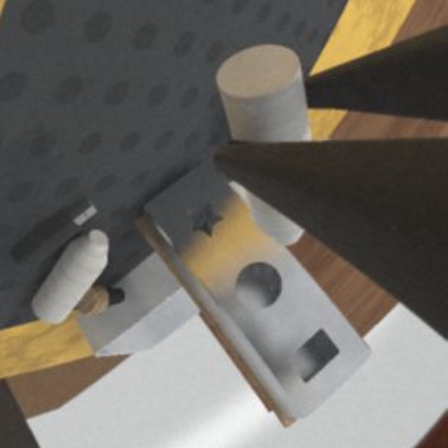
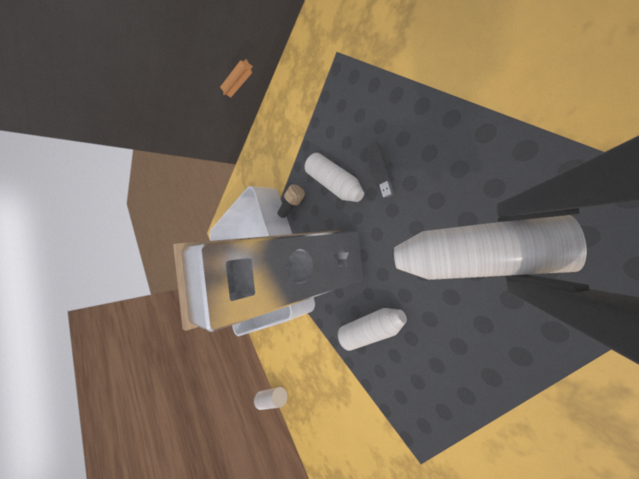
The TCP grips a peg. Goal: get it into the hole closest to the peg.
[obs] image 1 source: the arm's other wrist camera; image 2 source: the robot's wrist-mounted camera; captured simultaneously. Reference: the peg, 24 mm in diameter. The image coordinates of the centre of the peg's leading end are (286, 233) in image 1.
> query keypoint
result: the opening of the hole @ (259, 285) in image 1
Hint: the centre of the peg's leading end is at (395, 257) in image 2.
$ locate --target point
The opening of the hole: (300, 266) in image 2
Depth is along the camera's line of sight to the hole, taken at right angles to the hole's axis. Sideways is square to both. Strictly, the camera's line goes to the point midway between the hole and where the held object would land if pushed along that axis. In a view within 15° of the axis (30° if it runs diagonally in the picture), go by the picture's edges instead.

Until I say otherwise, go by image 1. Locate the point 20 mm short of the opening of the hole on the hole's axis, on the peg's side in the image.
(265, 272)
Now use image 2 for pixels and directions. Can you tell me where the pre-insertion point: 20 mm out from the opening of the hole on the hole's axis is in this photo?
(320, 266)
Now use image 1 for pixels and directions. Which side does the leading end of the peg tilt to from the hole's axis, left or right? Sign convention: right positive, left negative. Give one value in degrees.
20.8
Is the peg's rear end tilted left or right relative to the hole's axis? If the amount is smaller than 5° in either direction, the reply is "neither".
left
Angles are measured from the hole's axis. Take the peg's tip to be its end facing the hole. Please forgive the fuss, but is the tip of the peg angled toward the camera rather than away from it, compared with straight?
Yes
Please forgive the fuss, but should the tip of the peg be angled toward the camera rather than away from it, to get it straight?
No
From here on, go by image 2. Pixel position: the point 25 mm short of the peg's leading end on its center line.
(449, 253)
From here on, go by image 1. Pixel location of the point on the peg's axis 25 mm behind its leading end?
(280, 185)
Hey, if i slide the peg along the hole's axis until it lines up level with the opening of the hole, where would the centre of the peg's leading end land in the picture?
(254, 292)
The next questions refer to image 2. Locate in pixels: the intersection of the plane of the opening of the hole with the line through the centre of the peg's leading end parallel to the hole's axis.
(298, 260)
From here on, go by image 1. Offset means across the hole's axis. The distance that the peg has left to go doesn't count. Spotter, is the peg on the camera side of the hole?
Yes
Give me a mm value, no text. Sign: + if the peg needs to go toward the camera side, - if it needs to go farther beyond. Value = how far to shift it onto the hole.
-4.6
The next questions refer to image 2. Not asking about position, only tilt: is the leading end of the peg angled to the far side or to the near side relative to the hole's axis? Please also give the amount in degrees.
21.7° to the near side
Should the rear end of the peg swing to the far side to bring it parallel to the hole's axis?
no
